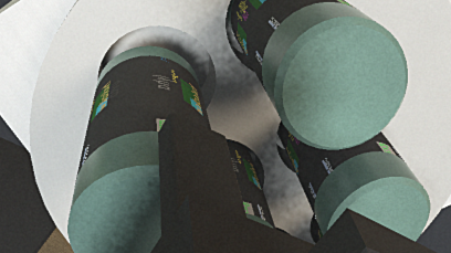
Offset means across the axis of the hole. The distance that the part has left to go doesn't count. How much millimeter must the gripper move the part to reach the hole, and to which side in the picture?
4.0 mm to the right
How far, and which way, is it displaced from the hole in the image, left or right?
4.0 mm left
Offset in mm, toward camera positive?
-2.4 mm
